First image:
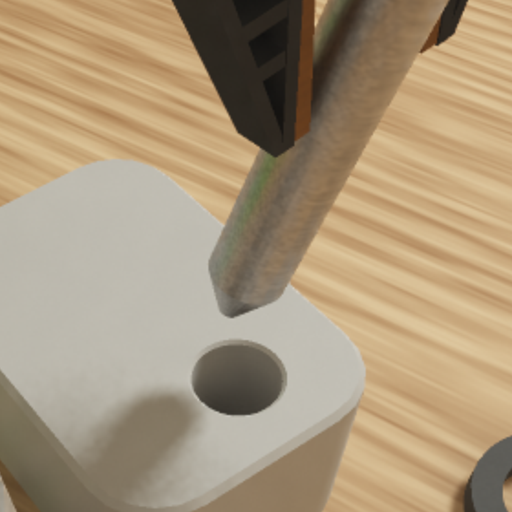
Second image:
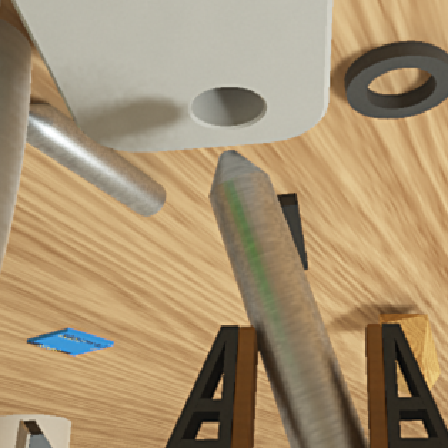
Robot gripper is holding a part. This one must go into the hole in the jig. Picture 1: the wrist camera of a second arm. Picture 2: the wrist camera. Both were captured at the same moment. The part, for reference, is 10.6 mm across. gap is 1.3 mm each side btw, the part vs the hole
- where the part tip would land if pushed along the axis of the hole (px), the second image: [225, 99]
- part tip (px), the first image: [228, 309]
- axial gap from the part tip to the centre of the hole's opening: 11.1 mm
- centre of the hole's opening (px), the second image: [227, 109]
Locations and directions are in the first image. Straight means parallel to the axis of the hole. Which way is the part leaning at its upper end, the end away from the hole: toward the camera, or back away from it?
Back away from it
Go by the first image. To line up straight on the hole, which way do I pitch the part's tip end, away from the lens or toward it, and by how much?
Away from the lens, 5°
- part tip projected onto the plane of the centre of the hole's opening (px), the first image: [222, 363]
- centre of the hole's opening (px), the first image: [237, 377]
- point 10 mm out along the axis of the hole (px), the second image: [229, 157]
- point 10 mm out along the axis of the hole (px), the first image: [243, 329]
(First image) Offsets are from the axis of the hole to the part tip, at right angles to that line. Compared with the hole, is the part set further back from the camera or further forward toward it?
Further back
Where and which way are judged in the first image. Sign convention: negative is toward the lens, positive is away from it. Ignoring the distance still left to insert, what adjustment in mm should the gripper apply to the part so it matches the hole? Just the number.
-2.3
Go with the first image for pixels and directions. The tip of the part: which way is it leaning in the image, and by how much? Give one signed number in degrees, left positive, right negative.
16°
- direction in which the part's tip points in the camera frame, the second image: [-0.36, -0.84, 0.41]
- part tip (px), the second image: [227, 153]
